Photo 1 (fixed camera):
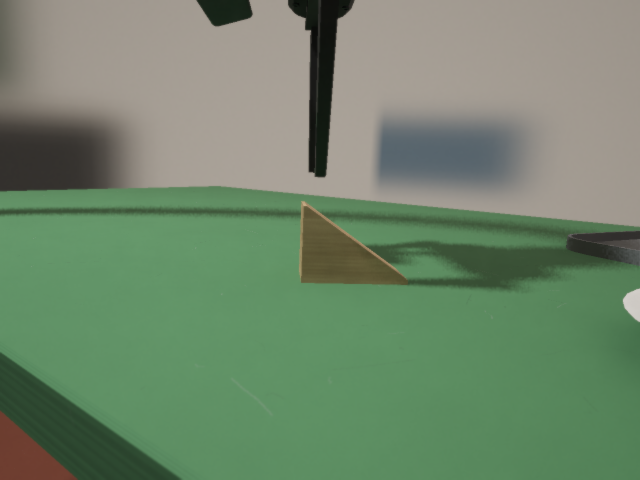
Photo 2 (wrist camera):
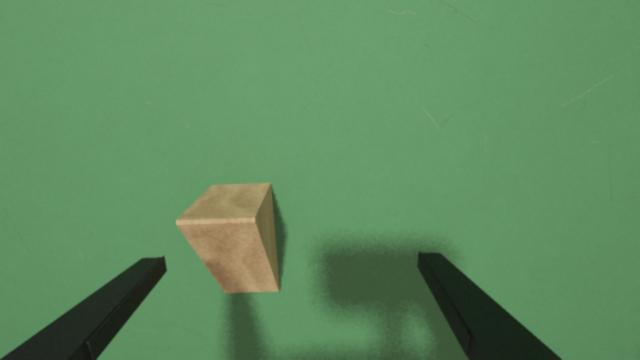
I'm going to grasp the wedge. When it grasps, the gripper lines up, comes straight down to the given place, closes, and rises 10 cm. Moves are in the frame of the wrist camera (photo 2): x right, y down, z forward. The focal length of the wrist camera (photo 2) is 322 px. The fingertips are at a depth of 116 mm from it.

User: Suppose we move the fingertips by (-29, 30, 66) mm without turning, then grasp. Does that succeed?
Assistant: Yes

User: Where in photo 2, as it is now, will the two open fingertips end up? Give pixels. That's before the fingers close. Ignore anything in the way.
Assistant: (170, 285) and (331, 282)
